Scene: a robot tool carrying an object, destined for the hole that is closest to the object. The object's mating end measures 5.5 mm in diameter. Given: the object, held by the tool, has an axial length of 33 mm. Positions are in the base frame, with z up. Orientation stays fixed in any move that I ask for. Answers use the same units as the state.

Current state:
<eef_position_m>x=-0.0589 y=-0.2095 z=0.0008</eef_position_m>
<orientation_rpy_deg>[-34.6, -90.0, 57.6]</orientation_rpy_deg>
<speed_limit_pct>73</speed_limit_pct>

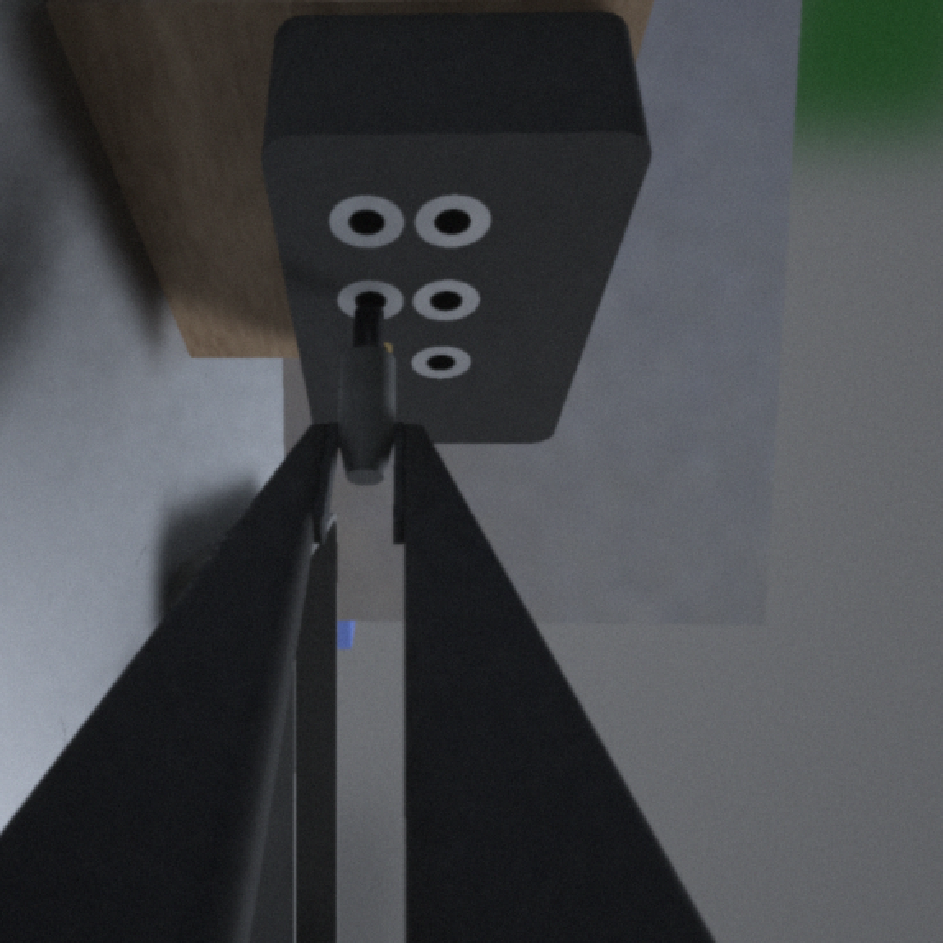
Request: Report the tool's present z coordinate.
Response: 0.0008 m
